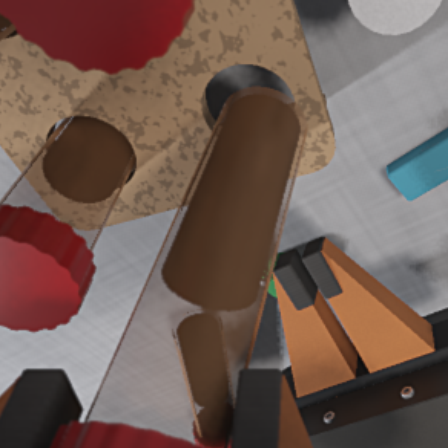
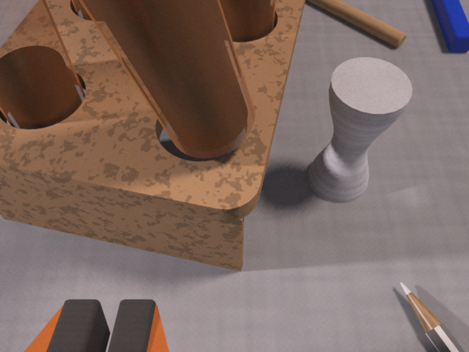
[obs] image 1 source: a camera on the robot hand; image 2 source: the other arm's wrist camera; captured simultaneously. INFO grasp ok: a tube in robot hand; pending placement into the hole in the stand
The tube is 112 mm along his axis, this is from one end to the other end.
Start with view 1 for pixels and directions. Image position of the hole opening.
[248, 109]

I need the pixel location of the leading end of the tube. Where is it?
[265, 121]

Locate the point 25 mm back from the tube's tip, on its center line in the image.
[246, 176]

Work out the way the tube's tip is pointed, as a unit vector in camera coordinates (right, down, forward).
[0.16, -0.74, 0.65]

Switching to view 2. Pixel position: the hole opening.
[201, 124]

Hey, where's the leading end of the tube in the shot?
[212, 122]

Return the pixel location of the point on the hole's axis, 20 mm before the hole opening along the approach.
[196, 78]

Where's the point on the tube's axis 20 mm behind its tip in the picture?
[191, 79]

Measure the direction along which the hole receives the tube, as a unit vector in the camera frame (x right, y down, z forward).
[0.01, 0.55, 0.83]

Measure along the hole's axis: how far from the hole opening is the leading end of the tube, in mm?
5.7 mm

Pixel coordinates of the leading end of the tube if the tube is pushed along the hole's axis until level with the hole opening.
[213, 133]

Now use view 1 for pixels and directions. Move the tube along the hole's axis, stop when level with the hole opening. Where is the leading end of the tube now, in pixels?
[266, 113]

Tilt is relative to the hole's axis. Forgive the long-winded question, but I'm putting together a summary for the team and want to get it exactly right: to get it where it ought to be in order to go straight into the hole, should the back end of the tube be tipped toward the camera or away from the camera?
Toward

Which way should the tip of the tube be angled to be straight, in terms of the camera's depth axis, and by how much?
Away from the camera, 12°

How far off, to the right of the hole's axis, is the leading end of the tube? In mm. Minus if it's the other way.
5.7

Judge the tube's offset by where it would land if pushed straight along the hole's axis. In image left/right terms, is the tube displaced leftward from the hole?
No
